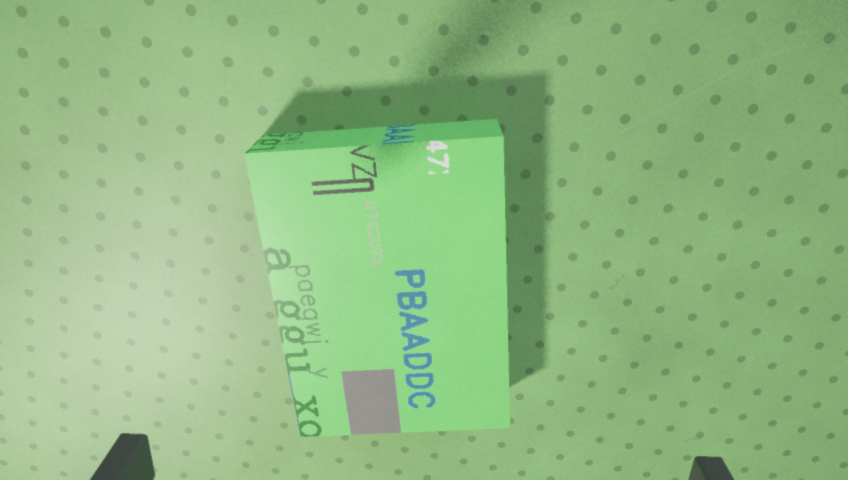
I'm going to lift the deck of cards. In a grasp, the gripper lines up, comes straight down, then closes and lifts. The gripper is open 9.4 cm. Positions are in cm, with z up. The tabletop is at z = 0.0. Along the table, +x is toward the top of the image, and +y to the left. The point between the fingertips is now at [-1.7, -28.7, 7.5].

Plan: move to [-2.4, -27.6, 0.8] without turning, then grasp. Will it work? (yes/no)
yes
